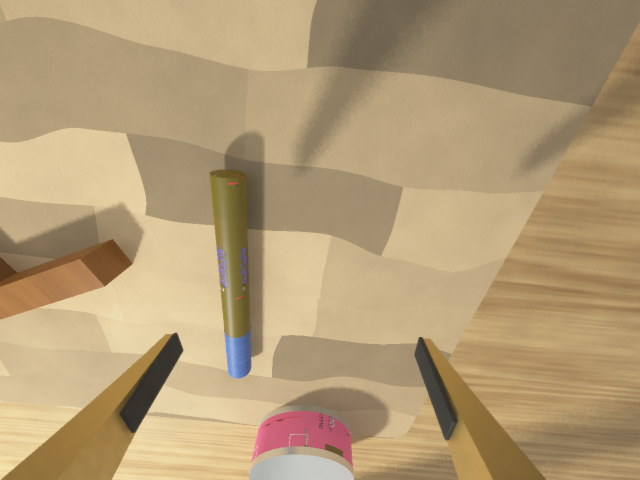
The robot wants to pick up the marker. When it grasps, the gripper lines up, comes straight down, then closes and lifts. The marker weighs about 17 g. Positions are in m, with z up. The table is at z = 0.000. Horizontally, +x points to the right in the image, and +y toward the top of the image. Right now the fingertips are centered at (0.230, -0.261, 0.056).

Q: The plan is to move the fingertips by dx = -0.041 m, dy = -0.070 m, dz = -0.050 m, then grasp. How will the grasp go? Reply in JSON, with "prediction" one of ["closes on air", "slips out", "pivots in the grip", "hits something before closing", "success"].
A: {"prediction": "success"}

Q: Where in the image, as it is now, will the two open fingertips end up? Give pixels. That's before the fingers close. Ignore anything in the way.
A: (185, 351) and (316, 354)

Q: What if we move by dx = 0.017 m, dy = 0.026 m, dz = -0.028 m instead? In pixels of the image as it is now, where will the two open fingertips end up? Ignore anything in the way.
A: (235, 250) and (445, 253)

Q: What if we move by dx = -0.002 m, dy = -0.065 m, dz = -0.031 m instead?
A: (229, 372) and (378, 375)

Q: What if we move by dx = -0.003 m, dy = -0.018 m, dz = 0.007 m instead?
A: (176, 384) and (406, 389)

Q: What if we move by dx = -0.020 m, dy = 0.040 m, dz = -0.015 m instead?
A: (121, 233) and (368, 235)
